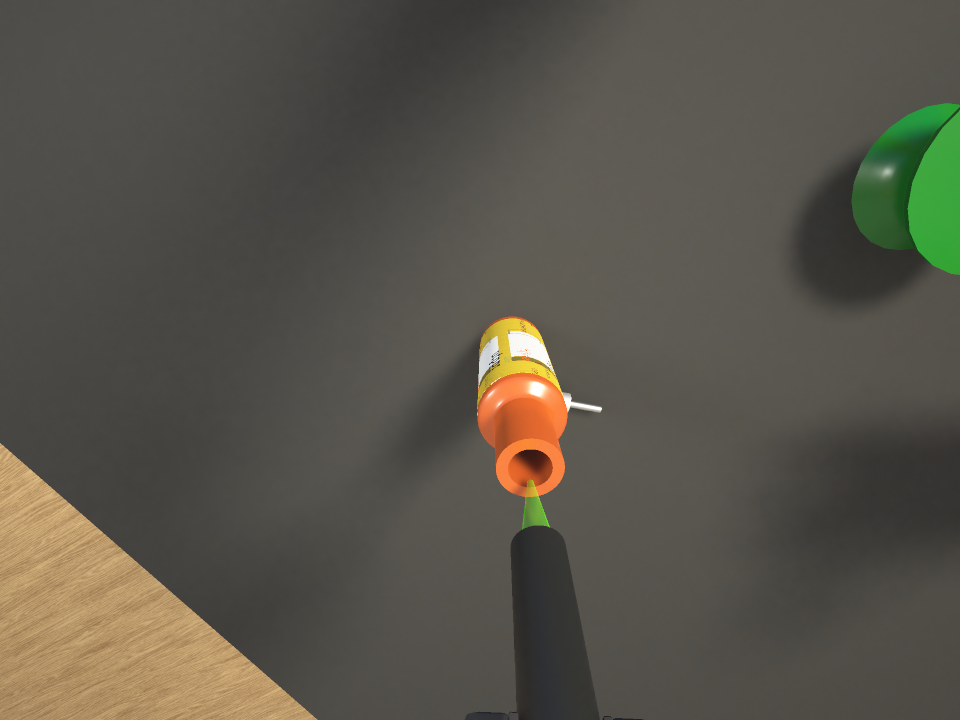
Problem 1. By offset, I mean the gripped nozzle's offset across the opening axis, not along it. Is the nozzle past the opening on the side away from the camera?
Yes

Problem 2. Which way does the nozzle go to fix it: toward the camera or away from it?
Toward the camera, 5 mm.

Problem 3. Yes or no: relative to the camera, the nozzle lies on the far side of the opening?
Yes
